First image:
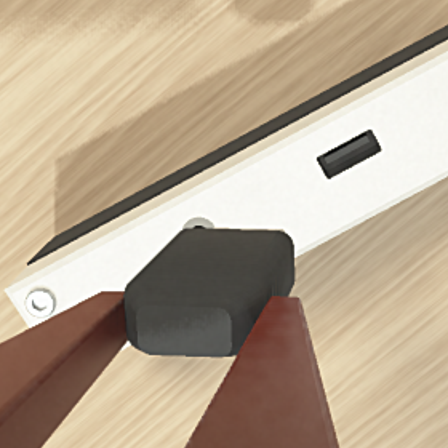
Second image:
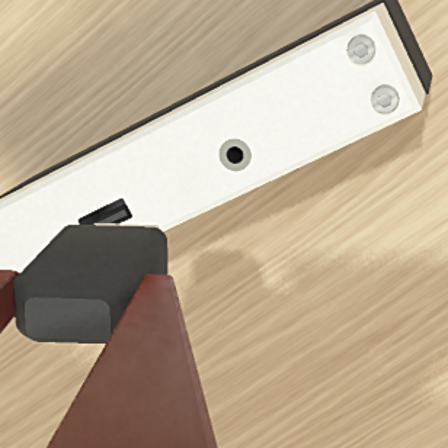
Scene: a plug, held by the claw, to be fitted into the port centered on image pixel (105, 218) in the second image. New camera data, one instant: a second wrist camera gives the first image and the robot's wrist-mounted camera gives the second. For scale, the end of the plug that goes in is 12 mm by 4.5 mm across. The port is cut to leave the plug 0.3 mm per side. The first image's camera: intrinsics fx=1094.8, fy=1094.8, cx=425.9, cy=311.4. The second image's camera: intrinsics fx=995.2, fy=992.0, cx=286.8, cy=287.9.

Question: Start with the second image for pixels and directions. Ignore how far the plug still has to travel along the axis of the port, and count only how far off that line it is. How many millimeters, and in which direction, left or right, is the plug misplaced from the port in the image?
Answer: 18 mm, right

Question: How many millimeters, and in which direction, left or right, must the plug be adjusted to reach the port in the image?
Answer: 18 mm, left

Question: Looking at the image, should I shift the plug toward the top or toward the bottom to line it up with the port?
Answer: Shift it toward the bottom of the image.

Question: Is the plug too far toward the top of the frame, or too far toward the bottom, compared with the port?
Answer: Too far toward the top

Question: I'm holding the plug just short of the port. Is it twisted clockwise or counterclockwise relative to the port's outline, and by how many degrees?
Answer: Clockwise, 29 degrees.

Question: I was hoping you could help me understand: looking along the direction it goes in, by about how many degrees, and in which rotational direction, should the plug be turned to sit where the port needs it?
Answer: 29° counterclockwise

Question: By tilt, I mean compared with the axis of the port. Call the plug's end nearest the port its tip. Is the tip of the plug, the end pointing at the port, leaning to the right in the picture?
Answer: No

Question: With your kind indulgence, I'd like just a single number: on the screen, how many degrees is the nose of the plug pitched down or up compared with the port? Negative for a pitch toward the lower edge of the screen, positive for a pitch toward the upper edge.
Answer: -2°
